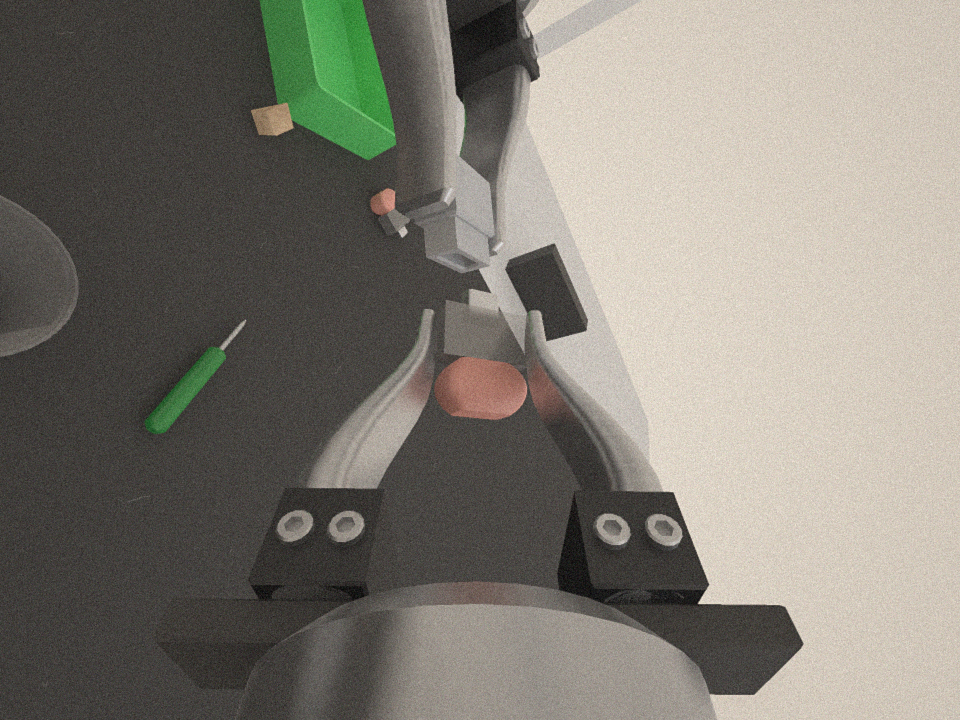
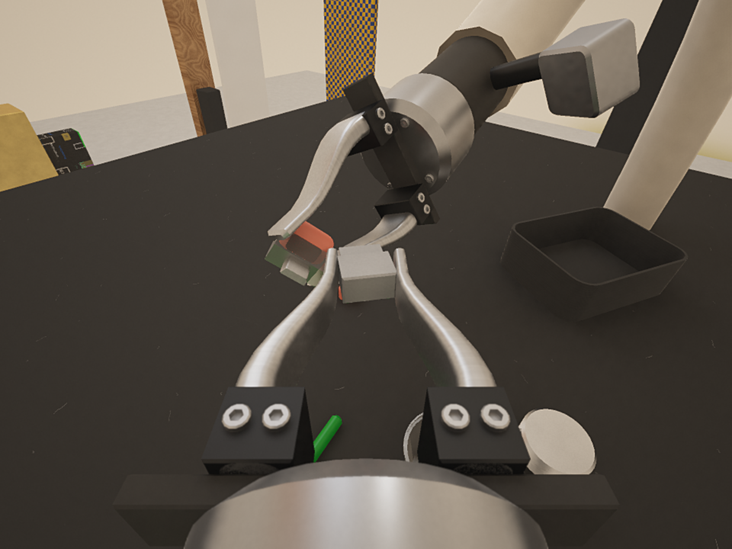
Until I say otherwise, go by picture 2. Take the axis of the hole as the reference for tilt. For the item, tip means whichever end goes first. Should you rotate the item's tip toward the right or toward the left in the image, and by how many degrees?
Toward the right, 12°
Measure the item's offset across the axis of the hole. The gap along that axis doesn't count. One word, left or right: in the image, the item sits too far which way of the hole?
left
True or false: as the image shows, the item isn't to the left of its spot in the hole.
False
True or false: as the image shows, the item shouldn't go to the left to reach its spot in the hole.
True
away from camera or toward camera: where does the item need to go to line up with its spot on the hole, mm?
toward camera, 6.7 mm
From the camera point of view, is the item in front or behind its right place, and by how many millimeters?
Behind, 6.7 mm
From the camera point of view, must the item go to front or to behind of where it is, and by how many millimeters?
To front, 6.7 mm
